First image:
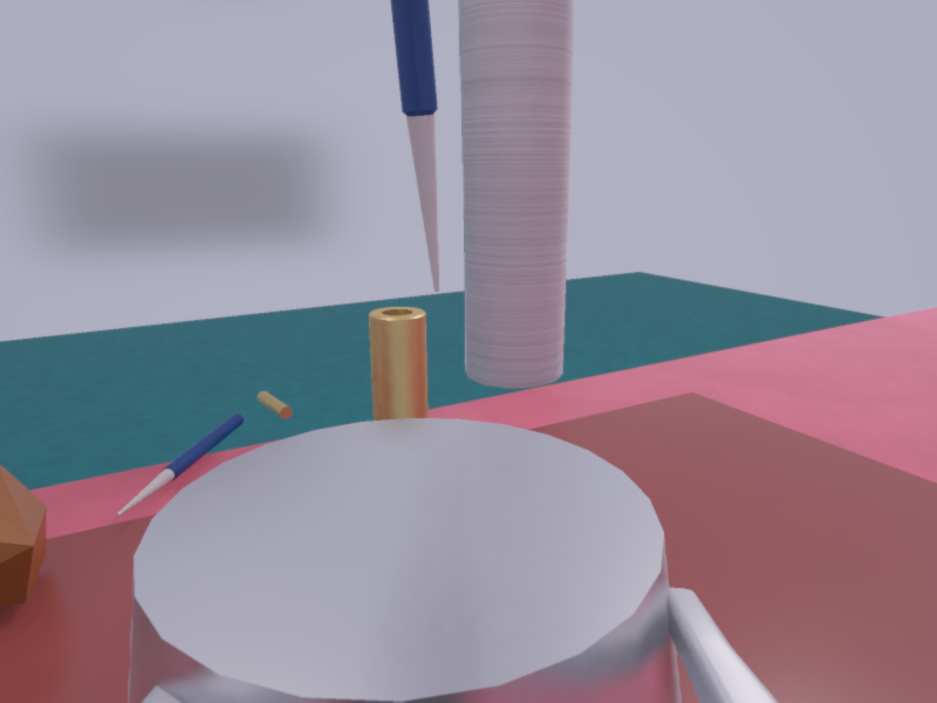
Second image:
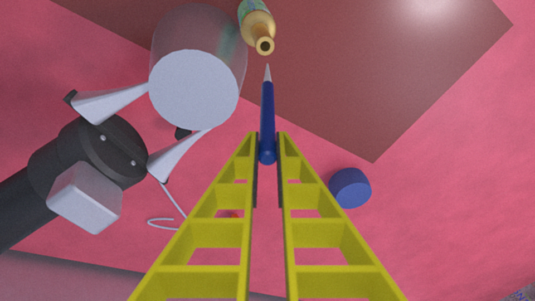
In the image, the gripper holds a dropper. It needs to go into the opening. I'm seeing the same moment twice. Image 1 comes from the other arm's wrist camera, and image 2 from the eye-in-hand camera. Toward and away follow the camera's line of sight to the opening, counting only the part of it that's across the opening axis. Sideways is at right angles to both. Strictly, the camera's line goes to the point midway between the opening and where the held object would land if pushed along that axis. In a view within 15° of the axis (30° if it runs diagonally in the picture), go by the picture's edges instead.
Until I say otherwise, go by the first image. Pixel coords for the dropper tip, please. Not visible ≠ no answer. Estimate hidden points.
(437, 291)
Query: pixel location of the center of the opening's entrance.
(397, 312)
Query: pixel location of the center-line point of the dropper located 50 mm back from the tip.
(414, 52)
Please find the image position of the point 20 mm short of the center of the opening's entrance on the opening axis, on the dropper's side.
(394, 227)
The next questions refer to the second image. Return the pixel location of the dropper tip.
(267, 64)
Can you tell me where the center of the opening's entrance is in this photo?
(265, 46)
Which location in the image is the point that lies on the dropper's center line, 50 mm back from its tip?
(267, 94)
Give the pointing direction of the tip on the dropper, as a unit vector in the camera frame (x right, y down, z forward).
[0.00, -0.59, 0.80]
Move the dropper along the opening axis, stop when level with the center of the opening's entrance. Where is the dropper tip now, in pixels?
(266, 61)
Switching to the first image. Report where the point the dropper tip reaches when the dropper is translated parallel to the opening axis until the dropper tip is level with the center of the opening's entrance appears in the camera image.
(437, 316)
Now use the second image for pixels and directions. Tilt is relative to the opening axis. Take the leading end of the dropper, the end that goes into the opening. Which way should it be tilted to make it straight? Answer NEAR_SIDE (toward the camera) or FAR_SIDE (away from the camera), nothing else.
NEAR_SIDE
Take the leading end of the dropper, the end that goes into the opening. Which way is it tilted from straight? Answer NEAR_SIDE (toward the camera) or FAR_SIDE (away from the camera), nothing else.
FAR_SIDE
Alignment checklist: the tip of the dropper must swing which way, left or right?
left
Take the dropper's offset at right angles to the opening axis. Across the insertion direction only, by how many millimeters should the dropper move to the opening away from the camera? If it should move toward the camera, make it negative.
-10.3 mm
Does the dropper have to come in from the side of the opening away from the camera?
Yes
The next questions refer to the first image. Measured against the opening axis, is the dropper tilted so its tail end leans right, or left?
Left
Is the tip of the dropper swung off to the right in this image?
Yes.
